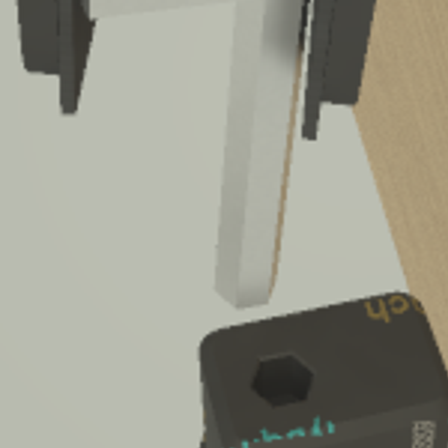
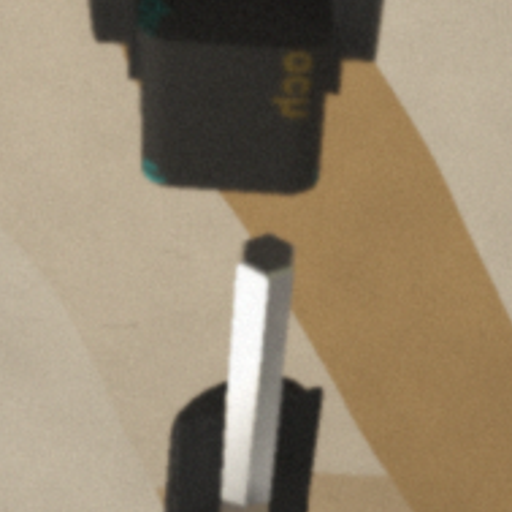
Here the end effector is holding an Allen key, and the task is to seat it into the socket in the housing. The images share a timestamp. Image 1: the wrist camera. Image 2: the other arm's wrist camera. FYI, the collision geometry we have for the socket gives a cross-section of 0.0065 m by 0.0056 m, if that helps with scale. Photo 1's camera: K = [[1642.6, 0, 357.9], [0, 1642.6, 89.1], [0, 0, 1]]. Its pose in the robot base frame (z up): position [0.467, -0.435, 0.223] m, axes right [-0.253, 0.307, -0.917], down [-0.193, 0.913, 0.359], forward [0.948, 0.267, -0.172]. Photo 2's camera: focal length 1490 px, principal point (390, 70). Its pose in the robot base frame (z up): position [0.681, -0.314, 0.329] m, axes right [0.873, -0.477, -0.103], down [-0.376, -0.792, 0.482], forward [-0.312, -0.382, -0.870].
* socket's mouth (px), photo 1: (282, 379)
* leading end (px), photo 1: (245, 286)
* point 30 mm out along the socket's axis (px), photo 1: (281, 187)
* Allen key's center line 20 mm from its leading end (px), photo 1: (258, 153)
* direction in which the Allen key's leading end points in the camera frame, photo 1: [-0.11, 0.68, 0.73]
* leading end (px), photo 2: (268, 253)
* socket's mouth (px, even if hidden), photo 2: (230, 147)
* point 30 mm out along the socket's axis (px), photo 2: (223, 359)
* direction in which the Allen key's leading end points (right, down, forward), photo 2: [0.11, -0.73, -0.67]
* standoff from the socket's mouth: 11.0 mm
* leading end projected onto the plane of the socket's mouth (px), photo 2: (272, 169)
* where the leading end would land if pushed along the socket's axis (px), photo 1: (247, 351)

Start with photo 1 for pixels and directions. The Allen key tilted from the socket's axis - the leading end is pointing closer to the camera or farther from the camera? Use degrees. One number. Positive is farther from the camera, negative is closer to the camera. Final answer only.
1

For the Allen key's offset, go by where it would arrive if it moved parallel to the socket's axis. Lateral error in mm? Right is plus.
-3.6 mm

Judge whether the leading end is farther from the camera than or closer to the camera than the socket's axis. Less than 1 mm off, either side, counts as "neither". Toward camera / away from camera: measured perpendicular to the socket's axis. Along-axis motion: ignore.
farther

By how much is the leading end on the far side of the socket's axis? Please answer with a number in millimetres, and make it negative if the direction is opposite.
3.5
